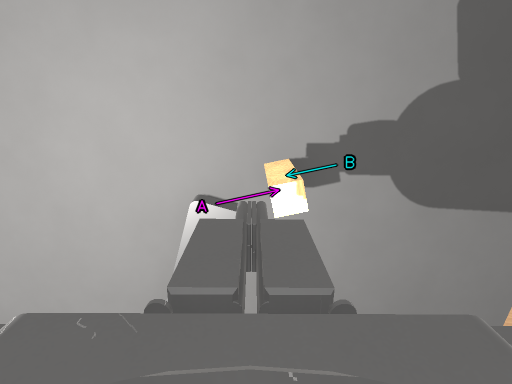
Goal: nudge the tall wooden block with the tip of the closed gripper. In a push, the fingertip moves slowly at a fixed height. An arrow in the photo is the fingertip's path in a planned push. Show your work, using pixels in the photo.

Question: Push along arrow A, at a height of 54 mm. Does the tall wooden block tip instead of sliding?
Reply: Center of mass: (282, 183)
Path: (216, 203) to (278, 190)
The push is 54 mm up, and the edge of the base is 11 mm past the center of mass.
Tipping takes table friction over about 0.2, and most tables have more.
Answer: Yes.
